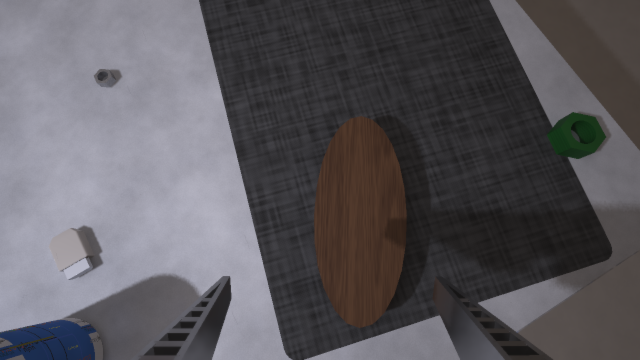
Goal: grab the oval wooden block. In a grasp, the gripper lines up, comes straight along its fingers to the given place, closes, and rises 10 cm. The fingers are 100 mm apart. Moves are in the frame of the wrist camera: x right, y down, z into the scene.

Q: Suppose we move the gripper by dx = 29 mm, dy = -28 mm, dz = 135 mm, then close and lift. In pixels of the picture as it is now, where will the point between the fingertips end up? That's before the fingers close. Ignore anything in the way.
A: (359, 207)

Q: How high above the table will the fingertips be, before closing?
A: 22 mm

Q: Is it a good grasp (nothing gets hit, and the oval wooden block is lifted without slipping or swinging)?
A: Yes.

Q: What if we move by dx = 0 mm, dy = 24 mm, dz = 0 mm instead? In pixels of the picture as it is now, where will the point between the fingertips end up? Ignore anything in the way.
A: (332, 337)

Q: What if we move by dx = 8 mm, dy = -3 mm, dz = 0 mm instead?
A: (349, 282)
